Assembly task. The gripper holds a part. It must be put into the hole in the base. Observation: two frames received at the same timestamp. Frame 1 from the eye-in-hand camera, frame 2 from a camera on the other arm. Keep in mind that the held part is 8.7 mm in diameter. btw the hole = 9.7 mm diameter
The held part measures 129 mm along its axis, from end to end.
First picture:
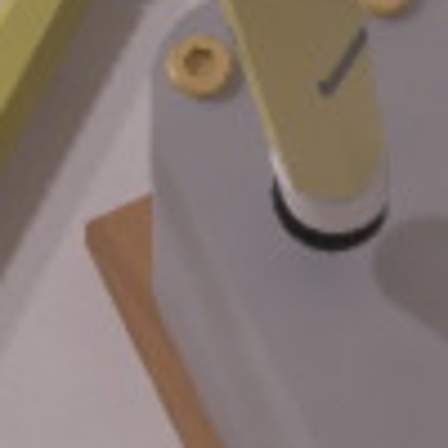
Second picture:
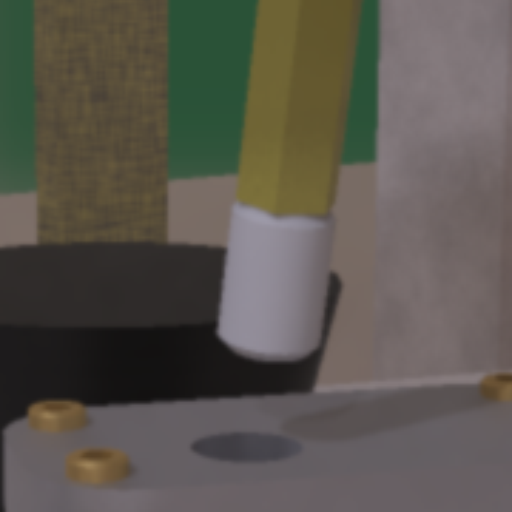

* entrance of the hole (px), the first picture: x=331, y=194
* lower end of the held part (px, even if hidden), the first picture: x=336, y=179
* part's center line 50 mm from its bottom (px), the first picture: x=296, y=24
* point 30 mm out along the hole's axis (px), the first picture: x=351, y=64
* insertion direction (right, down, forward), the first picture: [0.00, 0.44, 0.90]
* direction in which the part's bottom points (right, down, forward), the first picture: [0.10, 0.32, 0.94]
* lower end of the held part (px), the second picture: x=267, y=347
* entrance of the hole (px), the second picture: x=247, y=447
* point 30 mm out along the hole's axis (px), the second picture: x=249, y=98
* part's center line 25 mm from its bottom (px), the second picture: x=303, y=58
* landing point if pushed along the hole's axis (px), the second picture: x=266, y=448
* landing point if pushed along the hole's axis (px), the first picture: x=331, y=214
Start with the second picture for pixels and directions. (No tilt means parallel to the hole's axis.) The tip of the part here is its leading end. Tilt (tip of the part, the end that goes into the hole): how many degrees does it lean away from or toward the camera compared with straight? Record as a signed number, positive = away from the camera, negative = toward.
7°
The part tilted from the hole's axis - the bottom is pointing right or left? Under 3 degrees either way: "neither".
left
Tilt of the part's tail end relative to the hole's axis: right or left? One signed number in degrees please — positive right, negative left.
6
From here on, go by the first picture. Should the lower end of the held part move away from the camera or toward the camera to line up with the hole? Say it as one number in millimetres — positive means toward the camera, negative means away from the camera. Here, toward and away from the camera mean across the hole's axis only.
-1.7
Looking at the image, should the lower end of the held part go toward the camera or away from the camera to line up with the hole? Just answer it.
away
